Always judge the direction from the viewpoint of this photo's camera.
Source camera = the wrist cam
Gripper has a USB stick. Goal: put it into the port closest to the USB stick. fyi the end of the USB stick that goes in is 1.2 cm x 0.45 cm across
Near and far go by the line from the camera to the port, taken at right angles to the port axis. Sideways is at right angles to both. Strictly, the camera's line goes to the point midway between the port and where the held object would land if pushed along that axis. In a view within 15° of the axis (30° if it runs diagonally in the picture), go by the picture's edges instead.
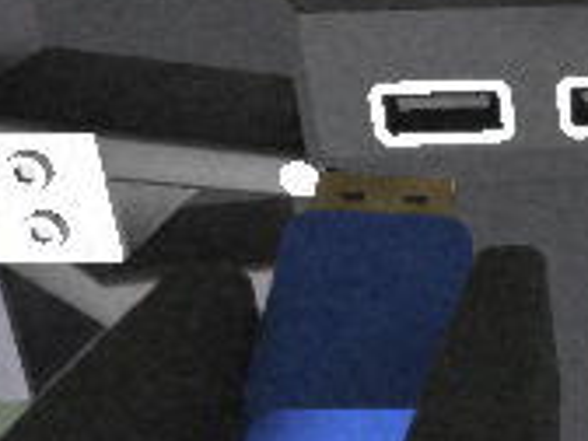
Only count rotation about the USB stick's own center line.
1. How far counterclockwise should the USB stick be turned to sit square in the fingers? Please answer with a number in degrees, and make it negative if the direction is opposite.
11.0

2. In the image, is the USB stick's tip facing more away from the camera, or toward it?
Away
